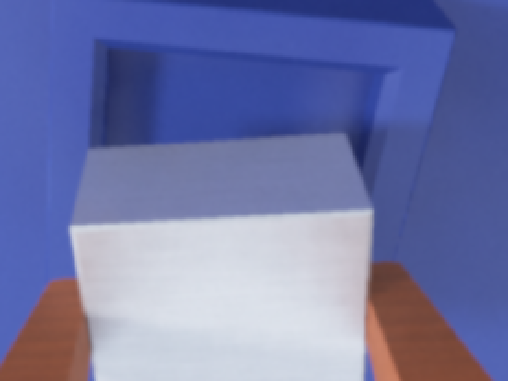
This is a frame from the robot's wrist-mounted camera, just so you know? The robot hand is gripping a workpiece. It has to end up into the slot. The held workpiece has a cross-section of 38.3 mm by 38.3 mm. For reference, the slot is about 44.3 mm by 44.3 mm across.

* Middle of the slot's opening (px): (229, 187)
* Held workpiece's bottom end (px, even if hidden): (221, 246)
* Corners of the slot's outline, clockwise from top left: (106, 51), (387, 79), (333, 303), (93, 280)
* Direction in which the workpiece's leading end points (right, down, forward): [0.03, -0.51, 0.86]
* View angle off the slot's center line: 30°
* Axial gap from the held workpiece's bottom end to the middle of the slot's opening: 11.2 mm
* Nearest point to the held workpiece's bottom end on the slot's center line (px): (230, 222)
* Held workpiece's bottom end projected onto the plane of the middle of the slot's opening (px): (220, 210)
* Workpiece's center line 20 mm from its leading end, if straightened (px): (223, 324)

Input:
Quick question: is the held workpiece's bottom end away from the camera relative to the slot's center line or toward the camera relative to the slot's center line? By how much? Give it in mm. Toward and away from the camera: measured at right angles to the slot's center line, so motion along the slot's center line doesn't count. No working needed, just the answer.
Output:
Away, 4.4 mm

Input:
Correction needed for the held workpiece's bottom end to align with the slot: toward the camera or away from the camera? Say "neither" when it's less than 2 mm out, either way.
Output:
Toward

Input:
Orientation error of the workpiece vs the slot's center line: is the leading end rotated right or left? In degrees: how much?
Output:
Left, 1°

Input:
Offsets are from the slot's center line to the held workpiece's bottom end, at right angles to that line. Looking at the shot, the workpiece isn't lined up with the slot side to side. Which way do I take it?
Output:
Right

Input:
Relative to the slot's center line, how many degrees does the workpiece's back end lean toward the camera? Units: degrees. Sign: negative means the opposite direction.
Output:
0

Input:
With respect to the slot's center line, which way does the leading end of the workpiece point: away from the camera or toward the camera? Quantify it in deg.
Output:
0°

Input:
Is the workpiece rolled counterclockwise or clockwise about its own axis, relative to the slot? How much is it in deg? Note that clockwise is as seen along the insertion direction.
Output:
Counterclockwise, 10°
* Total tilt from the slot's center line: 1°
